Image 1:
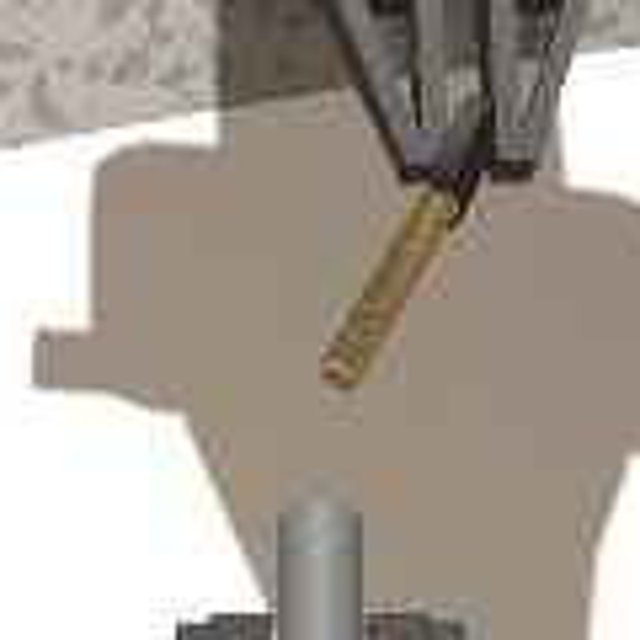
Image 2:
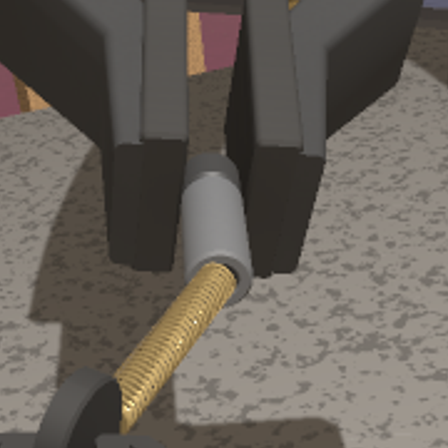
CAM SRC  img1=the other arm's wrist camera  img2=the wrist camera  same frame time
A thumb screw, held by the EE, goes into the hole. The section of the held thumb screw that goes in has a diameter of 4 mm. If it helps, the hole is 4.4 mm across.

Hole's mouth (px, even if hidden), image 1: x=319, y=516
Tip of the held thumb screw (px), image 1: x=336, y=379
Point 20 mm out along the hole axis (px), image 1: x=319, y=323
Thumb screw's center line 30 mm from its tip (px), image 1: x=472, y=144
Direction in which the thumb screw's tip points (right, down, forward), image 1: [-0.45, 0.81, -0.37]
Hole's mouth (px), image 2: x=218, y=282
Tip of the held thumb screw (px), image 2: x=217, y=279
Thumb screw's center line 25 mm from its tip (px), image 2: x=93, y=438
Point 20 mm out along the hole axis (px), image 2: x=230, y=400
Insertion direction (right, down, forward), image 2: [0.00, -0.68, 0.73]
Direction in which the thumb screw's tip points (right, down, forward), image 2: [0.45, -0.62, 0.65]
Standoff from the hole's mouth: 10.3 mm
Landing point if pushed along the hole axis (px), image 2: x=212, y=224
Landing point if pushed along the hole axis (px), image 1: x=337, y=485
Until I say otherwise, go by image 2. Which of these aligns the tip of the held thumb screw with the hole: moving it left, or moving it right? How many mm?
Right, 0.1 mm
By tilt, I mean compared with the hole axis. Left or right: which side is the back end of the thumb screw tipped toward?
Left
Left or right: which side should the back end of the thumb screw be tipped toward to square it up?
Right
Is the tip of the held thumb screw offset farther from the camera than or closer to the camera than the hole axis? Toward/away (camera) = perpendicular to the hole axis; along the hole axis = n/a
Closer
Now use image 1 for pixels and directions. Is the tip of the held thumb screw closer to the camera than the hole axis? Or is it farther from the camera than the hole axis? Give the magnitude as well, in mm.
Closer, 7.0 mm
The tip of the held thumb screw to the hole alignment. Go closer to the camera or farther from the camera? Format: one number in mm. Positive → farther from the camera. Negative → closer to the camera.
7.0
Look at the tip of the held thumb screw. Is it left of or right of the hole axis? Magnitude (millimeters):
Right, 1.5 mm
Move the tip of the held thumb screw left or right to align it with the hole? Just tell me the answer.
Left
